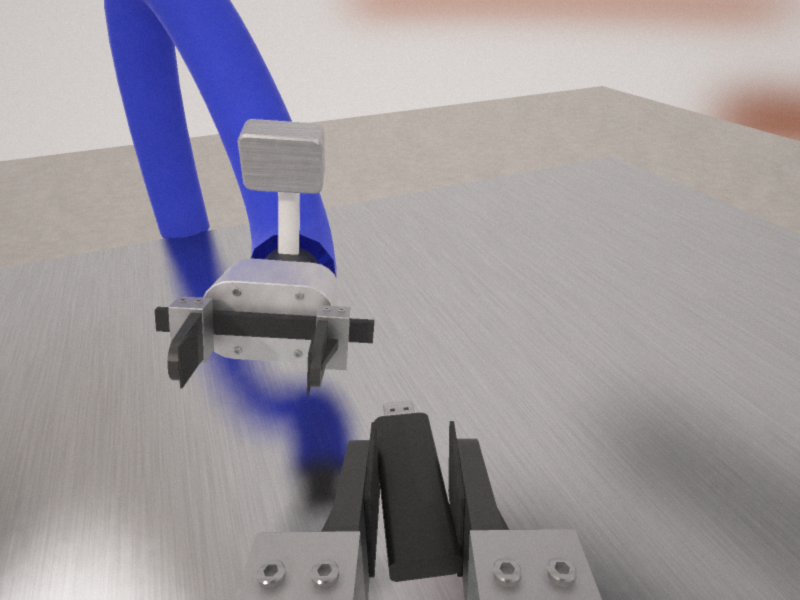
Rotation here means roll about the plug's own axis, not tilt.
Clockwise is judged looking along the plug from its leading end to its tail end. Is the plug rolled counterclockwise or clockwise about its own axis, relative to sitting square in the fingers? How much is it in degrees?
0°
